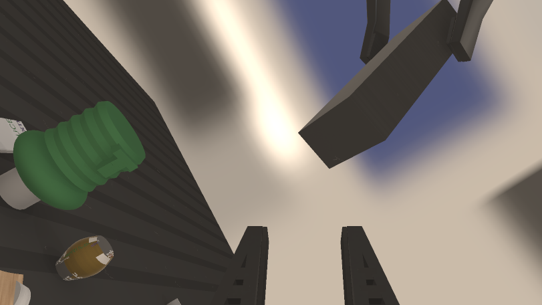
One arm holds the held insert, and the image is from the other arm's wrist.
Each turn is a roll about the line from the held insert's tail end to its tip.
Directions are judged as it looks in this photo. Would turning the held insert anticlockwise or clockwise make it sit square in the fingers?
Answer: Clockwise

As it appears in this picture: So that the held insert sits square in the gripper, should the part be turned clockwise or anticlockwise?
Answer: Clockwise

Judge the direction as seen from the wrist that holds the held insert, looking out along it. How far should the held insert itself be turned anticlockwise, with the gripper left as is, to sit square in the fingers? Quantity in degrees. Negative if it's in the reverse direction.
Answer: 24

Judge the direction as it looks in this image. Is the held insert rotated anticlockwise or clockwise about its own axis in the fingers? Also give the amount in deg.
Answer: 24 degrees anticlockwise
